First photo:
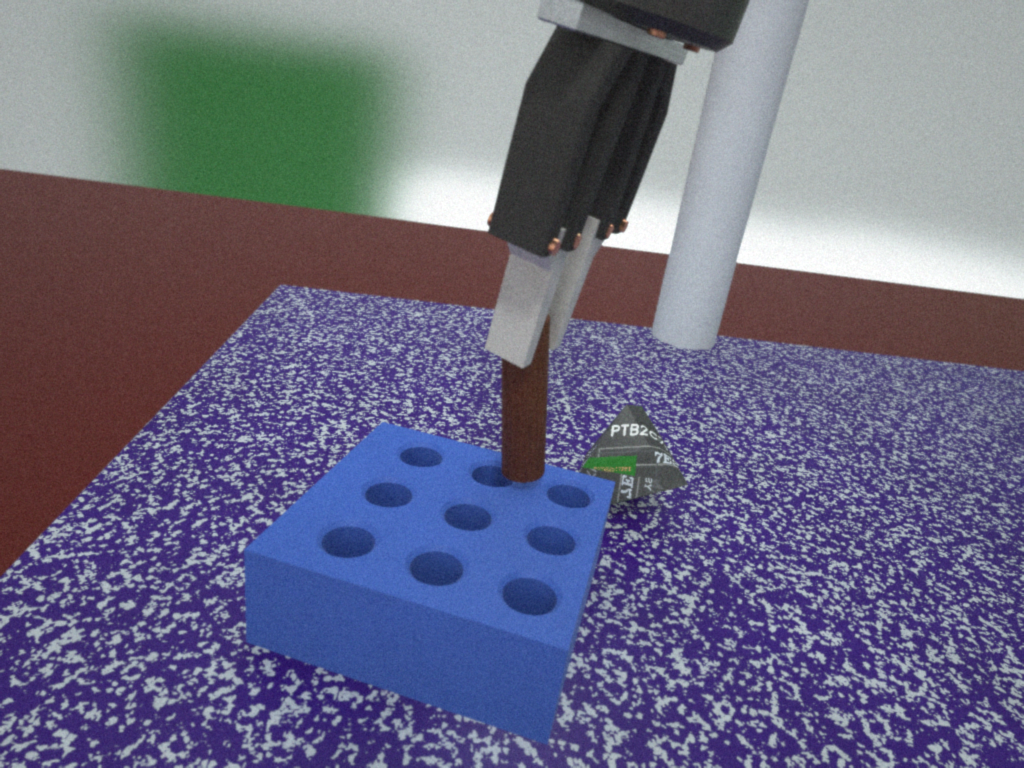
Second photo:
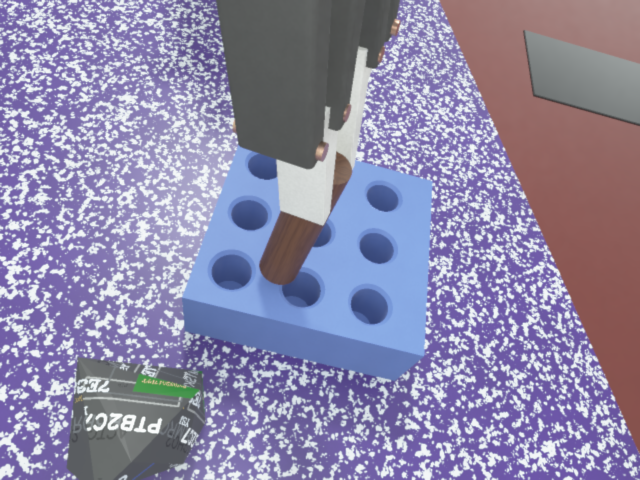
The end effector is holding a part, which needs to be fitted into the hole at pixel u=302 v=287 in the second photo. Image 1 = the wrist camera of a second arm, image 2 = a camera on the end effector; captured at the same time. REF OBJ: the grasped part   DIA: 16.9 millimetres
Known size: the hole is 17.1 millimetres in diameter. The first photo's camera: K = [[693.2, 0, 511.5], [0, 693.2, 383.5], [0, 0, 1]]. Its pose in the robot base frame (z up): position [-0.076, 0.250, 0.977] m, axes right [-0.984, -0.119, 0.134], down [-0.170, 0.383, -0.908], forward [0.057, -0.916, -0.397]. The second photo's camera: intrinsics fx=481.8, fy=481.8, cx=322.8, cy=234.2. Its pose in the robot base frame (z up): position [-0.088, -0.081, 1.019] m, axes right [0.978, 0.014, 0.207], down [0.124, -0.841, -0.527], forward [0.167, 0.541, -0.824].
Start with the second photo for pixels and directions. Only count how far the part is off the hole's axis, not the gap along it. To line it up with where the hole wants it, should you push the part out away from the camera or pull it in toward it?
Pull in
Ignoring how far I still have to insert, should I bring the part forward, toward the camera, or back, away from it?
I should bring it forward.
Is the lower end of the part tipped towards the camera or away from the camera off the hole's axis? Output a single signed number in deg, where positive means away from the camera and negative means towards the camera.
-6
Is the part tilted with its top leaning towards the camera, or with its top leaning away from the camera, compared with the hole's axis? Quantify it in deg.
6° away
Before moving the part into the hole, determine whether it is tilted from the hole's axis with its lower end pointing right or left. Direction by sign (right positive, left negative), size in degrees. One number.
-5
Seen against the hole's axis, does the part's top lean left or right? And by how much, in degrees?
5° right
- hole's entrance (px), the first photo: (493, 473)
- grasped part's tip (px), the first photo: (523, 470)
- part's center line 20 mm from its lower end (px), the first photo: (523, 425)
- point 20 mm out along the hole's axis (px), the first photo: (500, 428)
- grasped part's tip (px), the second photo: (278, 267)
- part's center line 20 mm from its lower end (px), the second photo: (291, 240)
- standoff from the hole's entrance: 6.6 mm
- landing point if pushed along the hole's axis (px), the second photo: (276, 274)
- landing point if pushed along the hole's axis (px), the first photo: (520, 484)
